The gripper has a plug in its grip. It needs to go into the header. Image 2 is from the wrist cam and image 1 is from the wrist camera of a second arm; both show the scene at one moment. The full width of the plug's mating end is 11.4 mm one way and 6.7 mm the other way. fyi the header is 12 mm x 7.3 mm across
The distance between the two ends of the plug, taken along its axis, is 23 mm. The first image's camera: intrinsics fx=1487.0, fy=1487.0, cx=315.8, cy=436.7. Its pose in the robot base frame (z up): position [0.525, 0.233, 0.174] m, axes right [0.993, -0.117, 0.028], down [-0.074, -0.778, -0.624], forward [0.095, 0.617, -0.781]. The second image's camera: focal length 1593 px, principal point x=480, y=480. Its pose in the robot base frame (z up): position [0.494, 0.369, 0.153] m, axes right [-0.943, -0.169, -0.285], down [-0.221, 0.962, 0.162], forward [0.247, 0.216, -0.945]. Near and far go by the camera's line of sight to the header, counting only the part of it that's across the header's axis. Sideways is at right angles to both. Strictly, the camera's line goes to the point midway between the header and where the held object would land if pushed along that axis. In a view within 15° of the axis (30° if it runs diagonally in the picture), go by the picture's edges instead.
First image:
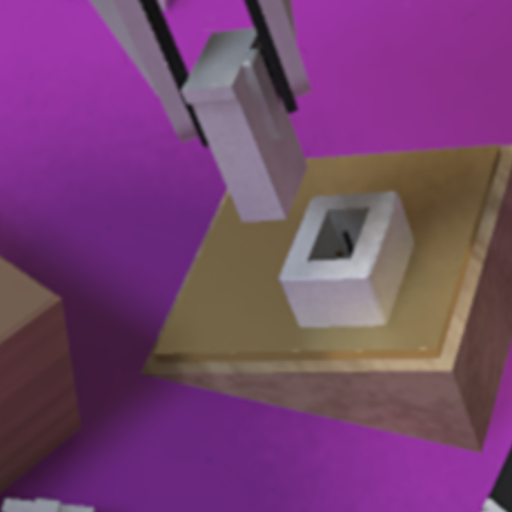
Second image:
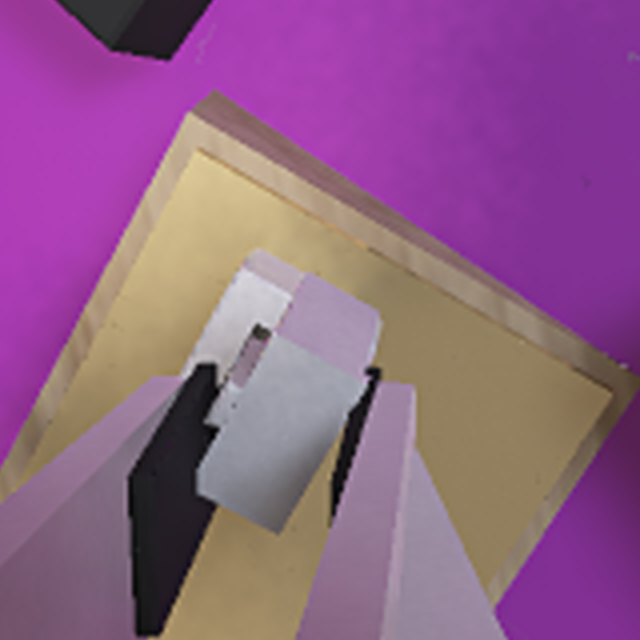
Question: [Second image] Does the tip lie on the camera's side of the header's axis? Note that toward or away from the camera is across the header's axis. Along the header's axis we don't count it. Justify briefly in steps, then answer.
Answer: The second image: tip at x=310, y=348, header at x=260, y=394
The first image: tip at x=276, y=195, header at x=338, y=233
Let g be the gap along the axis, d the offset away from the second image's camera, and s the offset to the right in the second image
s ≈ 2.5 mm
In the second image it looks -5.1 mm out along the axis: 0.32 g + 0.95 d - 0.02 s = -5.1
In the first image it looks 8.2 mm out along the axis: 0.8 g + 0.56 d + 0.22 s = 8.2
Solving: g = 17.4 mm, d = -11.2 mm
=> yes
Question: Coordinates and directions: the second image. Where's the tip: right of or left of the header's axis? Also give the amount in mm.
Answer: 2.5 mm right
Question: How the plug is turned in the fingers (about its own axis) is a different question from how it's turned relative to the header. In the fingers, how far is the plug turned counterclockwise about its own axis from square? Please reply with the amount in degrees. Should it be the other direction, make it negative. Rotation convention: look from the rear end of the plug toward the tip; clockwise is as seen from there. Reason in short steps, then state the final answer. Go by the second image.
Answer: Across its tip, its midline runs from x=274, y=328 to x=346, y=368
Square in the fingers, that would run from x=270, y=347 to x=351, y=349
So it's rolled about 29° clockwise
=> -29
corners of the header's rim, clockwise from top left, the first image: x=327, y=209, x=370, y=207, x=351, y=259, x=306, y=261
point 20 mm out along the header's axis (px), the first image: x=299, y=129
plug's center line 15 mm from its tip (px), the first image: x=241, y=108
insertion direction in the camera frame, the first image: [0.29, 0.66, 0.69]
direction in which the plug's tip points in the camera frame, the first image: [0.29, 0.66, 0.69]
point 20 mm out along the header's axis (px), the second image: x=228, y=464
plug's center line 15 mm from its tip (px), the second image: x=290, y=402
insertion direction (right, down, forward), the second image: [0.00, -0.34, 0.94]
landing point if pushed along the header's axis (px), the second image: x=329, y=299
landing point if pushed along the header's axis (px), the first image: x=312, y=285
